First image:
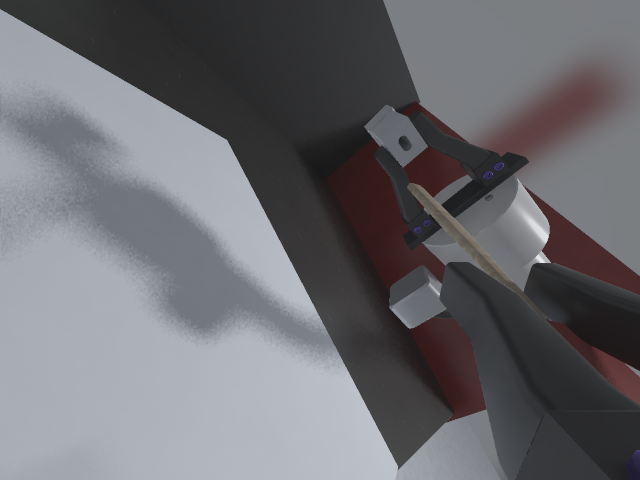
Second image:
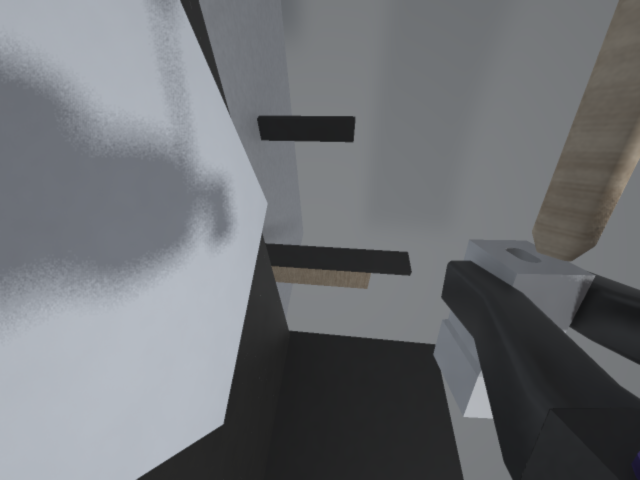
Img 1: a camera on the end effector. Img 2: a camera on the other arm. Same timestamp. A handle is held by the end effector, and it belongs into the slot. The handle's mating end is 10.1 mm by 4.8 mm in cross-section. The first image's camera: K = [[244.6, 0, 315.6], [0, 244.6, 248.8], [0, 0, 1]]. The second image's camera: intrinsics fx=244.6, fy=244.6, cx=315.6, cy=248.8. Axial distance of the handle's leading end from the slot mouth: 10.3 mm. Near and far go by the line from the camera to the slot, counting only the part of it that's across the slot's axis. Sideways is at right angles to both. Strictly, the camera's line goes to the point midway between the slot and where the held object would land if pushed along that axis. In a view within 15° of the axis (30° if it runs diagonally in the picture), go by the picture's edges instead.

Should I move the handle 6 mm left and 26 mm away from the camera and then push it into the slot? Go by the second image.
No. Turn the handle 28.9° clockwise, as seen from its tail end. Then make that move, and push it straight in.
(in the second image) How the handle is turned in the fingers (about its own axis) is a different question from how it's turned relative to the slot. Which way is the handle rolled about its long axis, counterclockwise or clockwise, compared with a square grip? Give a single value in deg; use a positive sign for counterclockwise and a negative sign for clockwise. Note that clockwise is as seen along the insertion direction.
-15.3
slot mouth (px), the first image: [405, 143]
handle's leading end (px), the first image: [412, 185]
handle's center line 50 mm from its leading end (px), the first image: [444, 218]
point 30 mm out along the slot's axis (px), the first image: [421, 155]
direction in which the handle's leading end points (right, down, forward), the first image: [-0.01, -0.57, 0.82]
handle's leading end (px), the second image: [553, 255]
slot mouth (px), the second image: [522, 254]
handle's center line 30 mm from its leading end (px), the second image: [624, 91]
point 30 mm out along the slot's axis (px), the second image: [560, 152]
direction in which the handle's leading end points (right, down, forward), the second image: [0.00, 0.92, 0.40]
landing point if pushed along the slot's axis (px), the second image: [536, 295]
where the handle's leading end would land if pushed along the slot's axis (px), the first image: [407, 180]
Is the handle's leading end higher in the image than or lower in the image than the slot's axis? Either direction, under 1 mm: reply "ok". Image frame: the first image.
lower
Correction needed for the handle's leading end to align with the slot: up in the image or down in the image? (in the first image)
up
